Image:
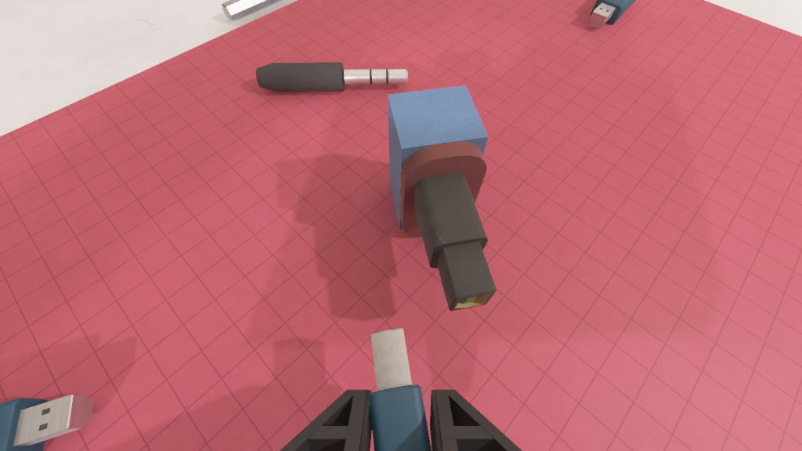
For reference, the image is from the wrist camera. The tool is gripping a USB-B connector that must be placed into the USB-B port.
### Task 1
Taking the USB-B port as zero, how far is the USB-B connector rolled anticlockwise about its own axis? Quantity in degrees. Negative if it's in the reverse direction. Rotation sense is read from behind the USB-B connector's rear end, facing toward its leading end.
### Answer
0
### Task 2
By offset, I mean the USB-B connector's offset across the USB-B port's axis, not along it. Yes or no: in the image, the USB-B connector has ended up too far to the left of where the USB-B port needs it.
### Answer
Yes
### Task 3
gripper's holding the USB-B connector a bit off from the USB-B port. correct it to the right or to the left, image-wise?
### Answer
to the right
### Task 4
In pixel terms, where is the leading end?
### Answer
x=387, y=333
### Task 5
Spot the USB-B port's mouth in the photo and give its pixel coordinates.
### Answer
x=472, y=301
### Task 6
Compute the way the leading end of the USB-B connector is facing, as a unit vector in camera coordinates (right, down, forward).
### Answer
[-0.15, -0.87, 0.47]
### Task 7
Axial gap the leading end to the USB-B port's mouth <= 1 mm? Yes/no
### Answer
No
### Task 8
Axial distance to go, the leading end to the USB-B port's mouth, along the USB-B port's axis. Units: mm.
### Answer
3.2 mm
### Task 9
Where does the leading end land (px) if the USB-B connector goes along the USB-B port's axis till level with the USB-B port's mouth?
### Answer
x=384, y=319
